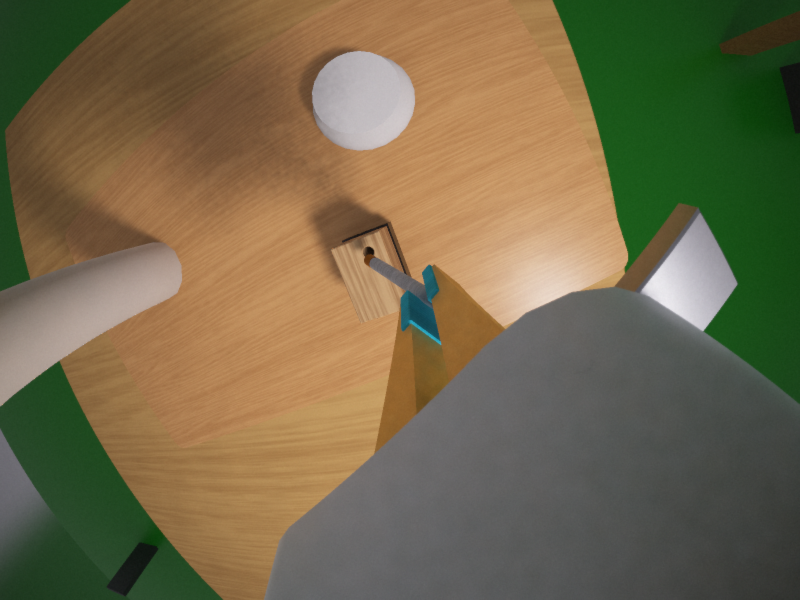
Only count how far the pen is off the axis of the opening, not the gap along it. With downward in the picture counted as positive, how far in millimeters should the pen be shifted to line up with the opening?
-1.9 mm
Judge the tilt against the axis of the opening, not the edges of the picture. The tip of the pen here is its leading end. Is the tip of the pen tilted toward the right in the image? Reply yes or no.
no
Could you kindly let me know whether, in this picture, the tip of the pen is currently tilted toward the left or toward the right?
The tip is tilted toward the left.
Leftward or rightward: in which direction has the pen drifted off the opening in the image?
Rightward
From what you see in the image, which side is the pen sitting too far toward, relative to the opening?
The right
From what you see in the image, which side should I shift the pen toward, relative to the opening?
The left
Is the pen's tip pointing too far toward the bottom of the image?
No
